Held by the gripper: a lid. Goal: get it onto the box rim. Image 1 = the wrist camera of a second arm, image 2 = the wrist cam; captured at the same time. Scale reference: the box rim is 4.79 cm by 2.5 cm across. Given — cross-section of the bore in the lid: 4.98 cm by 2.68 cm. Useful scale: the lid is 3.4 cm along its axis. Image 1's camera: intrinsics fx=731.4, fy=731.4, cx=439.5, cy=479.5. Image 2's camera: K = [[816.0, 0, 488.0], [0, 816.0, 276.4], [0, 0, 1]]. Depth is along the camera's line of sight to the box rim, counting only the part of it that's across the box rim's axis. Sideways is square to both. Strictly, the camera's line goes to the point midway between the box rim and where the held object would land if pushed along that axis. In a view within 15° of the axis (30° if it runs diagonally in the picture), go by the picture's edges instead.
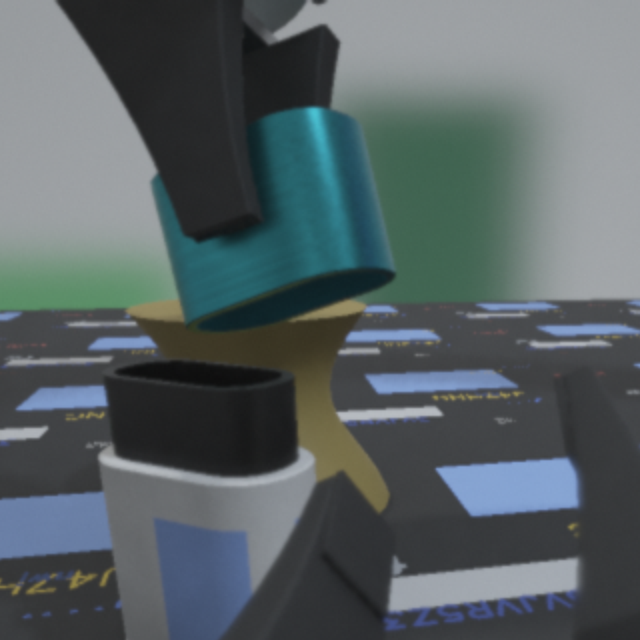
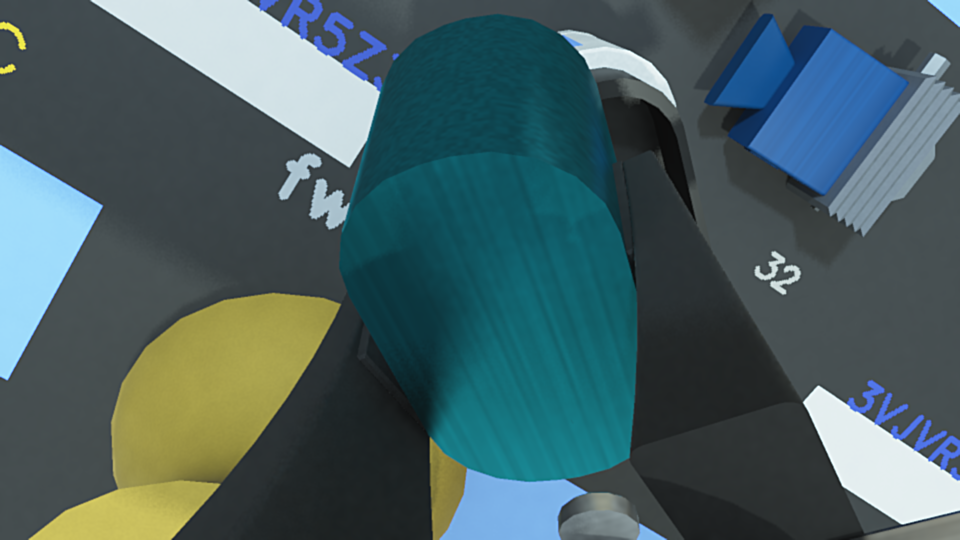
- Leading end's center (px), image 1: (290, 304)
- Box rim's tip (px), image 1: (197, 372)
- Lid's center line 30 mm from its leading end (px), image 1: (260, 179)
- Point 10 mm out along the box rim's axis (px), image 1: (193, 329)
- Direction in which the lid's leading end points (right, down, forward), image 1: [0.23, 0.97, 0.06]
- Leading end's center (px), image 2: (514, 185)
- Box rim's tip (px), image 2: (629, 218)
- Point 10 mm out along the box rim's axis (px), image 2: (640, 234)
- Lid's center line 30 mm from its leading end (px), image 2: (513, 321)
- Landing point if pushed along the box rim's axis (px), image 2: (510, 165)
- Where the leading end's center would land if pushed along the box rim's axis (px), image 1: (294, 365)
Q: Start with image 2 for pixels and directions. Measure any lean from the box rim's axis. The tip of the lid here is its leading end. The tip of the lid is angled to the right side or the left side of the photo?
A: It is angled to the right side.
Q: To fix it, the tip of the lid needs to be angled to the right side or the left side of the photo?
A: It needs to be angled to the left side.
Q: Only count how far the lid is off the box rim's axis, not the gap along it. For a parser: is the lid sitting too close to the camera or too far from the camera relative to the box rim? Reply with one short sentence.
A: It is too close to the camera.
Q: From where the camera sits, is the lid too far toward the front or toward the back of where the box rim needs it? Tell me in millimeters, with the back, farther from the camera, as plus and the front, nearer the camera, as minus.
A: -17.8 mm
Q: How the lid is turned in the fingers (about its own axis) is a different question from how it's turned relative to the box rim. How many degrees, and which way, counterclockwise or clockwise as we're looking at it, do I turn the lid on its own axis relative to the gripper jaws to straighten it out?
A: 11 degrees counterclockwise
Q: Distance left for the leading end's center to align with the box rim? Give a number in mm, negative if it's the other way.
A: -14.3
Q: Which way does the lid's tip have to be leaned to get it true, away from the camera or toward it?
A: Away
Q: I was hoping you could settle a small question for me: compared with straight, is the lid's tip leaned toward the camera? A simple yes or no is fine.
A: Yes
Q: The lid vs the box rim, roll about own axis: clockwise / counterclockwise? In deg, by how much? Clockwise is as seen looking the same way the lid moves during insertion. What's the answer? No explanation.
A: Counterclockwise, 1 deg
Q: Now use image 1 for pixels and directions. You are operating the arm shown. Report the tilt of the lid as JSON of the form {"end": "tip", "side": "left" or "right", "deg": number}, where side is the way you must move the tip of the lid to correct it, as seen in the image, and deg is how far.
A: {"end": "tip", "side": "left", "deg": 9}
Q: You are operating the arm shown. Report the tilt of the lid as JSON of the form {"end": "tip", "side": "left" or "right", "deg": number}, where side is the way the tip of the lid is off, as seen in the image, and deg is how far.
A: {"end": "tip", "side": "right", "deg": 9}
